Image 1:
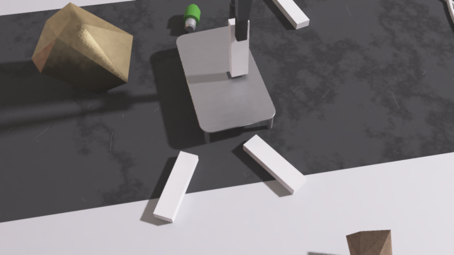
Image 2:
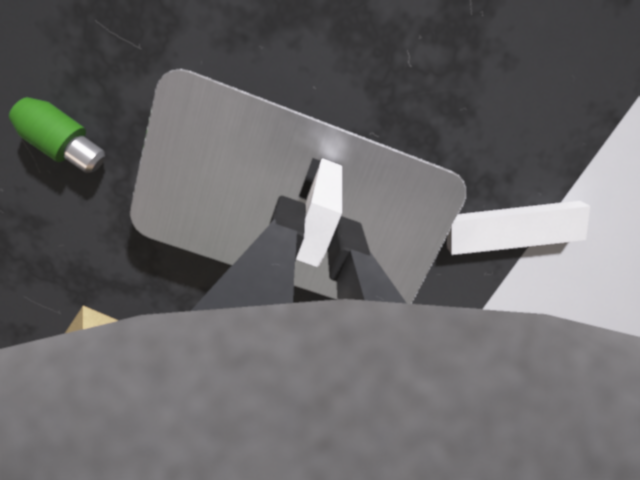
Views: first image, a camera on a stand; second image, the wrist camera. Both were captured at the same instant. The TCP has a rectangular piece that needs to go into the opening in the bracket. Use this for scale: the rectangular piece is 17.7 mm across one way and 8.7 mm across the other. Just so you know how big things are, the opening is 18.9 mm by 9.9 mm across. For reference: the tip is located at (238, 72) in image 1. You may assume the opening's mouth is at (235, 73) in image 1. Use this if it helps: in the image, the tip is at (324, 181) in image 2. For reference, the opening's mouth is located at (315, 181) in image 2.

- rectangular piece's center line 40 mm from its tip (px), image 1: (238, 43)
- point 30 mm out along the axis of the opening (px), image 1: (236, 53)
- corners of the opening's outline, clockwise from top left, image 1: (226, 72), (243, 68), (245, 75), (228, 78)
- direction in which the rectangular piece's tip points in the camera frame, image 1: [0.02, 0.59, 0.80]
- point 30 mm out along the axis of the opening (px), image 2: (314, 201)
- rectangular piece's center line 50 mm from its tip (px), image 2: (318, 217)
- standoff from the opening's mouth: 4.3 mm
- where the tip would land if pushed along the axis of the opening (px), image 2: (324, 179)
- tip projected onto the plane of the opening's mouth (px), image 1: (238, 75)

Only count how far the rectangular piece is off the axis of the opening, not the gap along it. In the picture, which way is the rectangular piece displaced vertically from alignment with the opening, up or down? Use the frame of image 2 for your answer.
Up

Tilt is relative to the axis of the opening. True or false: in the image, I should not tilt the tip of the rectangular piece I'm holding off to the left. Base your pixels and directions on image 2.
False

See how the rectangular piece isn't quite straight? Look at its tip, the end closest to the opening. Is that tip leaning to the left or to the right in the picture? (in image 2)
Right

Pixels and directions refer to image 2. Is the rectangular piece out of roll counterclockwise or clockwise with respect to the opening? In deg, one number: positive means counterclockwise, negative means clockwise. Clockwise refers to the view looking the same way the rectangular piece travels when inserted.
0

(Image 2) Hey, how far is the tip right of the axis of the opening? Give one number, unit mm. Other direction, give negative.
+3.8
